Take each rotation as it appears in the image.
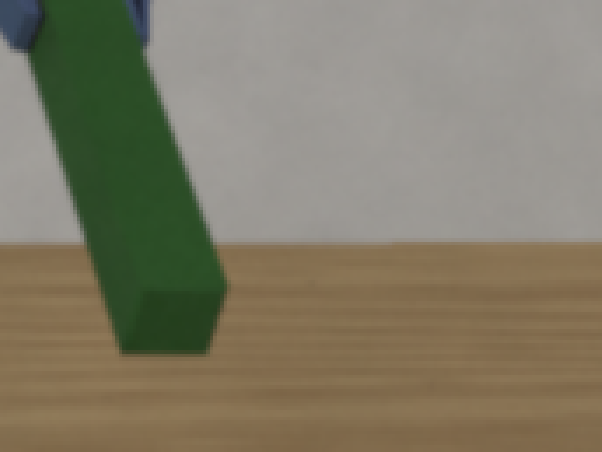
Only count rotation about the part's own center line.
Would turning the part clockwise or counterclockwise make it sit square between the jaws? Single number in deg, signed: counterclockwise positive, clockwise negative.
-10
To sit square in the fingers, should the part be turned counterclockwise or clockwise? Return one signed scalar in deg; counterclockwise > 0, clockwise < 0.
-10
